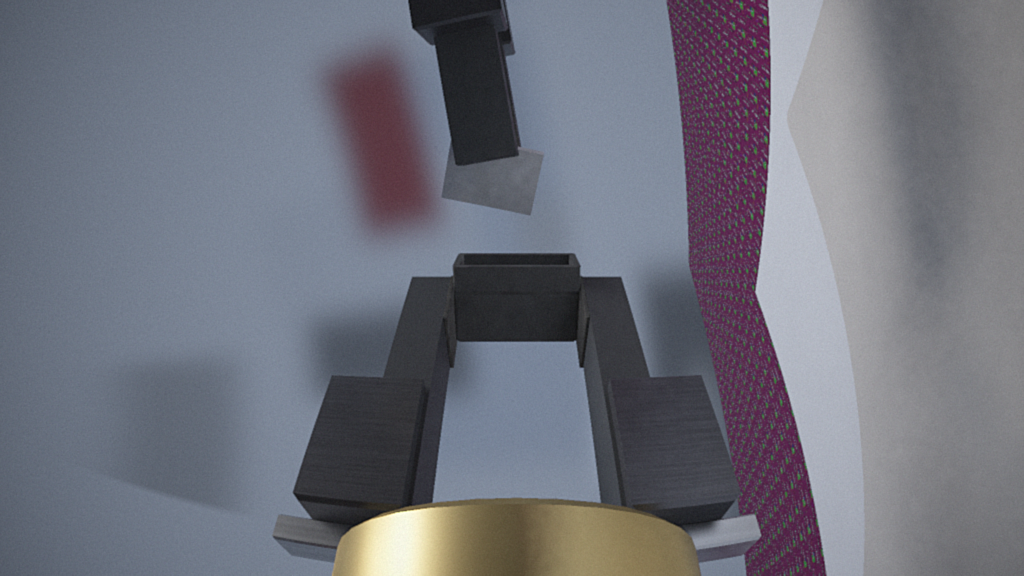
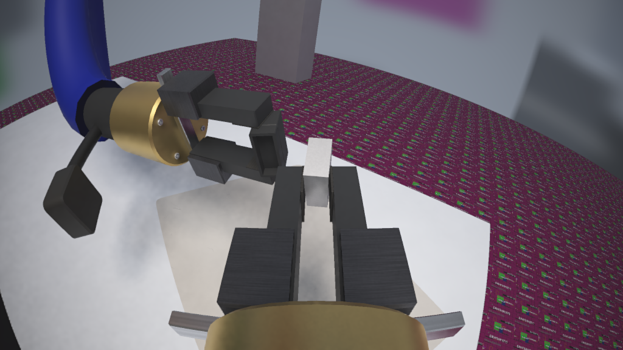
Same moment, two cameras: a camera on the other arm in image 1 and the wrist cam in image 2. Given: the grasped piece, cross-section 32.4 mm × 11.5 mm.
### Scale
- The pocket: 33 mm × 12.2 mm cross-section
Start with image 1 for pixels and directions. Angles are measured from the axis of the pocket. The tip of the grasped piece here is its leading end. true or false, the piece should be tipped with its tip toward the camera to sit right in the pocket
true
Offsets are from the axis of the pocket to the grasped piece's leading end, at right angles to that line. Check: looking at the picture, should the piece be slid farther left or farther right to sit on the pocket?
Farther right
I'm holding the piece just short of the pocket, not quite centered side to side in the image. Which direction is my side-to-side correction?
Rightward.
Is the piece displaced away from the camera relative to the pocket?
Yes
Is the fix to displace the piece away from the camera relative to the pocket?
No
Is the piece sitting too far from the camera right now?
Yes
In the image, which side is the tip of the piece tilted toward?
Left
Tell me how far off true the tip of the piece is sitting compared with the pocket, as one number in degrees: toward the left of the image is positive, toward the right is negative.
11°
